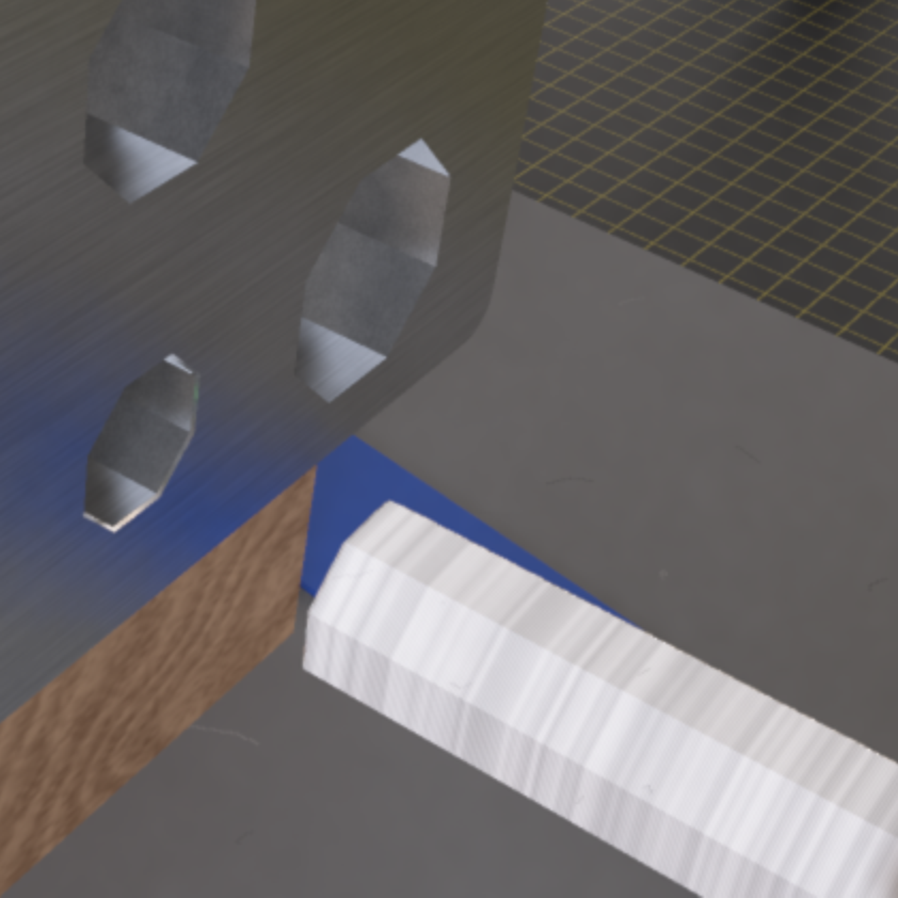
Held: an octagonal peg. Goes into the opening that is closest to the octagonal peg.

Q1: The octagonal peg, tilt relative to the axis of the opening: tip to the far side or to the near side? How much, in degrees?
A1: Near side, 1°
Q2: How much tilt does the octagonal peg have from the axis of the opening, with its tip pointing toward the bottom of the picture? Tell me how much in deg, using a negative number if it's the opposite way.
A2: 0
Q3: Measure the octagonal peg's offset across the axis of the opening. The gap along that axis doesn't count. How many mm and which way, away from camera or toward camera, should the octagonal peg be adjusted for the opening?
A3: 2.3 mm away from the camera.
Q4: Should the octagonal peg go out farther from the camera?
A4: Yes
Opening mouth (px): [143, 444]
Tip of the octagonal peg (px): [355, 586]
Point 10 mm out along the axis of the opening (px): [226, 487]
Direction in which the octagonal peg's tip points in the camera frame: [-0.80, -0.41, 0.44]
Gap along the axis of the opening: 27.0 mm
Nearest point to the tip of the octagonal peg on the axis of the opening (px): [375, 566]
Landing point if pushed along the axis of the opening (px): [121, 461]
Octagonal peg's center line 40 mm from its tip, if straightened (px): [761, 804]
